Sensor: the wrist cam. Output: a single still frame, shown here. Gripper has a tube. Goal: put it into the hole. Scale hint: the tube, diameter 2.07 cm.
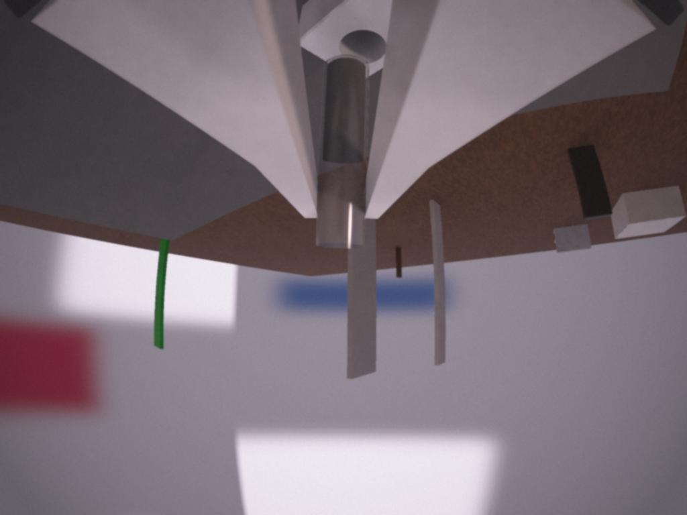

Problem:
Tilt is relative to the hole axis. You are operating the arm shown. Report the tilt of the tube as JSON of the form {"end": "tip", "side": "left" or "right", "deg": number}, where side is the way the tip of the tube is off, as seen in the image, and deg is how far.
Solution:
{"end": "tip", "side": "right", "deg": 3}
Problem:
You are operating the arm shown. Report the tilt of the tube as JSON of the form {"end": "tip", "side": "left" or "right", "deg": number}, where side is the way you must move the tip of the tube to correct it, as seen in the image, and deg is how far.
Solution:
{"end": "tip", "side": "left", "deg": 3}
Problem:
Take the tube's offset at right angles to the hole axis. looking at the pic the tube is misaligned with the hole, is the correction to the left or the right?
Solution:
to the right
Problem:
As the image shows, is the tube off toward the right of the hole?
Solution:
No
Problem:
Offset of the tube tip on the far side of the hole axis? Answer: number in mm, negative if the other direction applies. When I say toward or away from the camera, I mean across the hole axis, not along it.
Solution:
-1
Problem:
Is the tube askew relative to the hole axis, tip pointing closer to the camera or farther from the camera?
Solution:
Closer
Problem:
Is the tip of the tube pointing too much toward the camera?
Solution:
Yes
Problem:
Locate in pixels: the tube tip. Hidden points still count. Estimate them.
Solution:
x=346, y=64
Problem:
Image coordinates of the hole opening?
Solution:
x=362, y=47
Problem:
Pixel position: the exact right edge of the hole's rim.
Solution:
x=386, y=48
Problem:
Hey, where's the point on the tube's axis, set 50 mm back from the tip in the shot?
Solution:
x=342, y=165
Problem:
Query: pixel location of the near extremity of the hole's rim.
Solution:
x=362, y=29
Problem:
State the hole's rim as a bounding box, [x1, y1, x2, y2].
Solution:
[339, 29, 386, 64]
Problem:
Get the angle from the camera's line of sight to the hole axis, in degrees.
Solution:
38°
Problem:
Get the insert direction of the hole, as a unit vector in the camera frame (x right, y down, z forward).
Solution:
[0.01, -0.98, 0.18]
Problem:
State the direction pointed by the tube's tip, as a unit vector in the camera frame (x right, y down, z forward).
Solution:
[0.04, -0.99, -0.15]
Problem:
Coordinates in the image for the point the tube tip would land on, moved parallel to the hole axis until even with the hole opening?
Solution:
x=346, y=46
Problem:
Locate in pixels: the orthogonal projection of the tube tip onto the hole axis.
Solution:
x=363, y=65
